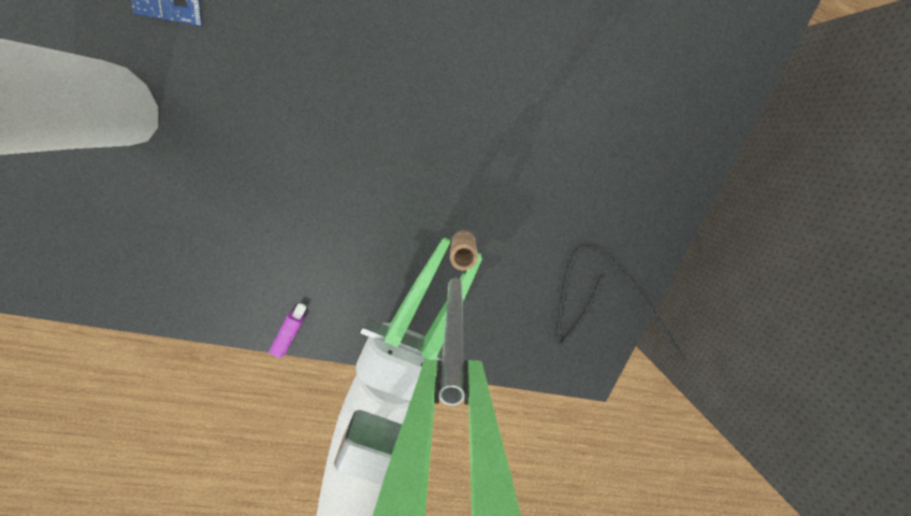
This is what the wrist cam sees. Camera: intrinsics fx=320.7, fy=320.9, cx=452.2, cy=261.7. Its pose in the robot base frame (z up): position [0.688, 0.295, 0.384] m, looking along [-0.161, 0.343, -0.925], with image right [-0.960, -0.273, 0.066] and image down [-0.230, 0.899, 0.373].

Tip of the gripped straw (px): (455, 284)
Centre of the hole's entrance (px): (463, 257)
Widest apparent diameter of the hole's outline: 20 px
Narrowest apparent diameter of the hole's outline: 19 px
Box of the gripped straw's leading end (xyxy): [448, 278, 462, 290]
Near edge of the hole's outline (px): (464, 248)
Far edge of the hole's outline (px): (463, 267)
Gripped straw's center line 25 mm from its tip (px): (454, 301)
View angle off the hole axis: 20°
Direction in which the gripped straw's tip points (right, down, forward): [0.02, -0.35, 0.93]
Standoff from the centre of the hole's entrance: 0.0234 m
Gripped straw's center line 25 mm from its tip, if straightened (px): (454, 301)
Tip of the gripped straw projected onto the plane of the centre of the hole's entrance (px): (455, 271)
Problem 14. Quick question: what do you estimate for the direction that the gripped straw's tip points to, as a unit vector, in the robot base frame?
[-0.09, 0.00, -1.00]
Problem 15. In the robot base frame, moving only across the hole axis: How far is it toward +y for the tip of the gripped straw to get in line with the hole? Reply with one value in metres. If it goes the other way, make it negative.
-0.0129
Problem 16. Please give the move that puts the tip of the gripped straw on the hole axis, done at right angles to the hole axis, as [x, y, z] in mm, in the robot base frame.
[-2.6, -12.9, 0.3]
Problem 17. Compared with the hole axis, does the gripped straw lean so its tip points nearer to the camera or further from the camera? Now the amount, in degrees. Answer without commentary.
0°
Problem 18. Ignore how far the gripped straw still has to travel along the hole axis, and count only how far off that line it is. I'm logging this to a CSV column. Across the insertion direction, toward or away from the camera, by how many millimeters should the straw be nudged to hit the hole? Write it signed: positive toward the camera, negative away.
11.7
